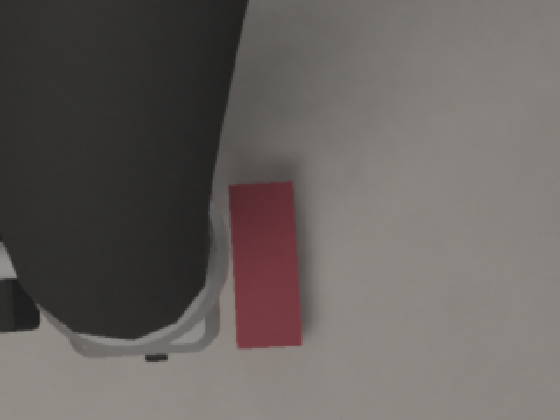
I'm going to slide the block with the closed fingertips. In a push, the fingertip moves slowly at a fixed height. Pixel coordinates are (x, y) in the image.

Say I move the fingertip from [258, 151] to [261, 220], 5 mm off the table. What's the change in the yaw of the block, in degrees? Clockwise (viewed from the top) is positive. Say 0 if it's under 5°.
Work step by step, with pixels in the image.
In the image, it goes mostly down.
The center of mass is at [265, 265].
The push's line passes through the center of mass.
Pushing down, through the center of mass, slides it with almost no turn.
Answer: 0
